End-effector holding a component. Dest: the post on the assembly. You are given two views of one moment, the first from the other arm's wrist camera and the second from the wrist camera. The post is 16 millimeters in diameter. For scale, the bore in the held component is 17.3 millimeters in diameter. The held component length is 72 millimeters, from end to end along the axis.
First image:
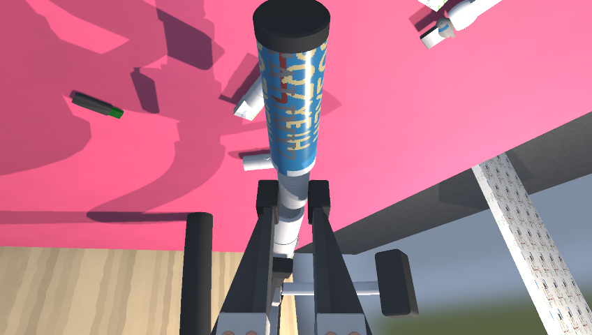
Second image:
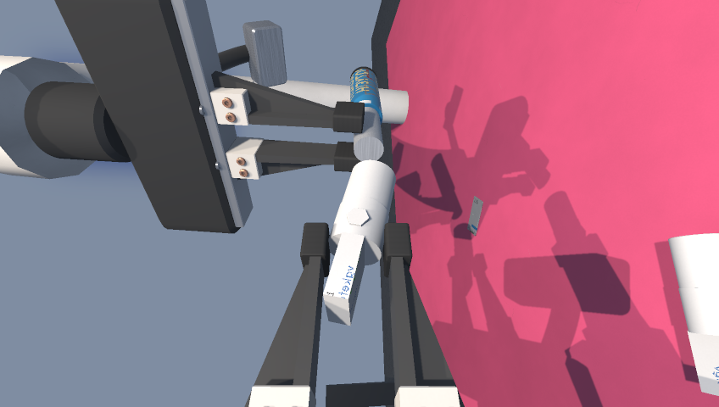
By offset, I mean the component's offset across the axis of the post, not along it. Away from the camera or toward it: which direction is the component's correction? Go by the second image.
Toward the camera.

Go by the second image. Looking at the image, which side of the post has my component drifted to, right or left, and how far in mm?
Right, 1.5 mm

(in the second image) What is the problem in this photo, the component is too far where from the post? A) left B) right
B

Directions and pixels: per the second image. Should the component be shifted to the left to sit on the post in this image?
Yes

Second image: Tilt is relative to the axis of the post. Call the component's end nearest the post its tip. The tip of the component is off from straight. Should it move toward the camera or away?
away

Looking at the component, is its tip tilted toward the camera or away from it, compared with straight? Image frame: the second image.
toward

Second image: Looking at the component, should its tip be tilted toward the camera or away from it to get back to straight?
away

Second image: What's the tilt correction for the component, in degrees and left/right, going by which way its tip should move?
14° left

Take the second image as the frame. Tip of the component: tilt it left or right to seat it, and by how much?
Left by 14°
